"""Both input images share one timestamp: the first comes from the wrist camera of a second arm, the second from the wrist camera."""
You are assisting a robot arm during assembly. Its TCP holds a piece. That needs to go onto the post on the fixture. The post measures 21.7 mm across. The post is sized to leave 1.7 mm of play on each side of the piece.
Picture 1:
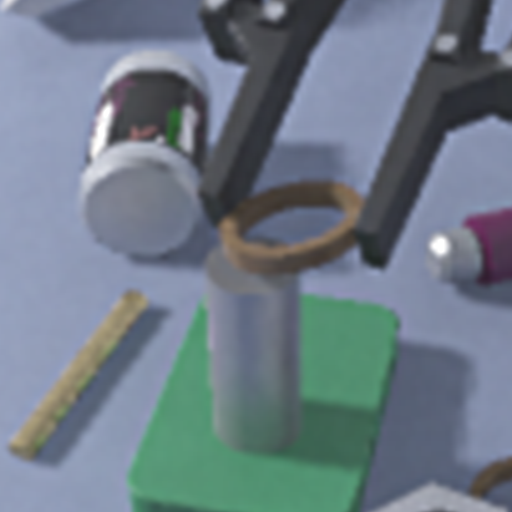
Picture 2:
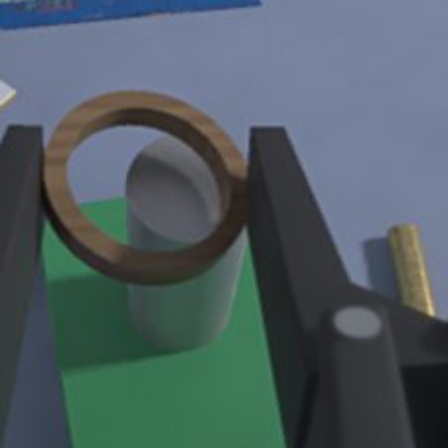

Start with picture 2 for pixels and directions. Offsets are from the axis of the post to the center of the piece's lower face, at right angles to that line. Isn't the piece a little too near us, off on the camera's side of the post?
Yes

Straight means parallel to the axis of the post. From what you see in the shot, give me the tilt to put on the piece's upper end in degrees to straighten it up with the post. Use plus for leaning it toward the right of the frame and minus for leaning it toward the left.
-14°

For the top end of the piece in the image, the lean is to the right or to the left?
right

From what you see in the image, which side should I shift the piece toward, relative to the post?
The right
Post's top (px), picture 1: (253, 264)
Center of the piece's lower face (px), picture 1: (296, 236)
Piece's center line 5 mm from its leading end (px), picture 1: (291, 216)
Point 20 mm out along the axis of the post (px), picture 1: (250, 189)
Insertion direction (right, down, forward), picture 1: [0.02, 0.66, 0.75]
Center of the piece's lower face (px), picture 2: (142, 192)
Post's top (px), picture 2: (191, 184)
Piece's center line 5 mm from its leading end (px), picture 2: (150, 175)
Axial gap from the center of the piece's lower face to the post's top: 6 mm
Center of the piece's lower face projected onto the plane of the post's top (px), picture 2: (142, 213)
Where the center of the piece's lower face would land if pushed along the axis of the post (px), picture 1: (296, 259)
